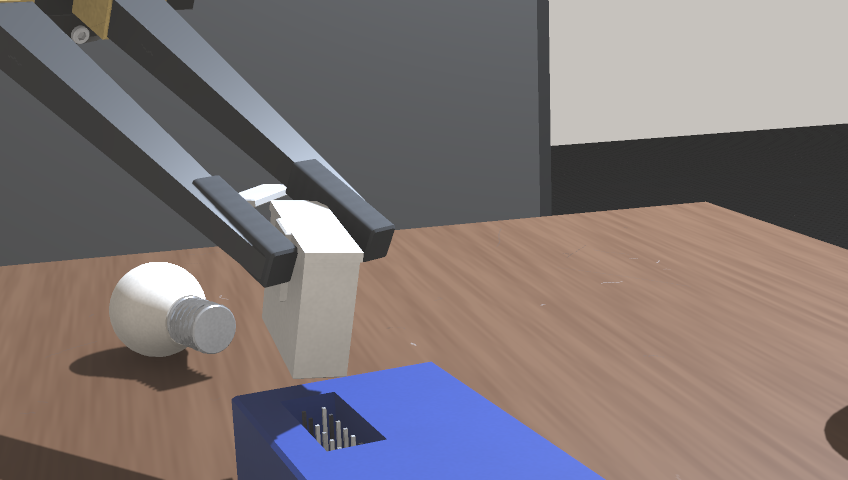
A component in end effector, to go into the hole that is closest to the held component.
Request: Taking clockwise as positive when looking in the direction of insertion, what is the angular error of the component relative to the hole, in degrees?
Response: 3.7°
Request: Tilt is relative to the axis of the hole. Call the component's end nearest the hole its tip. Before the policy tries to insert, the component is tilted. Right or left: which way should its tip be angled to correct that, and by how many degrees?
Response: Right, 8.6 degrees
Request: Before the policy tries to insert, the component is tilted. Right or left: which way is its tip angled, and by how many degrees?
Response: Left, 8.6 degrees
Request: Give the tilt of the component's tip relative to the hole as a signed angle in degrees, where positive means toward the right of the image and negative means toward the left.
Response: -8.6°
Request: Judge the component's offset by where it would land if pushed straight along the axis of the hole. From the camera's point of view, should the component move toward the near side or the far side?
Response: Toward the near side.
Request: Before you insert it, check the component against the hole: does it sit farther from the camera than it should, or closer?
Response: Farther
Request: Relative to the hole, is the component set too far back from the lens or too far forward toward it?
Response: Too far back from the lens, 20 mm.
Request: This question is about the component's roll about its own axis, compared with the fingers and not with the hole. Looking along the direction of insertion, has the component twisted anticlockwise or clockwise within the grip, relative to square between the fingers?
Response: clockwise
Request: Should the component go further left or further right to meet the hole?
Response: right
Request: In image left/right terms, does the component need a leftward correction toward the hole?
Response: No
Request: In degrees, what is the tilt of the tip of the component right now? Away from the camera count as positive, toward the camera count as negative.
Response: +8.5°
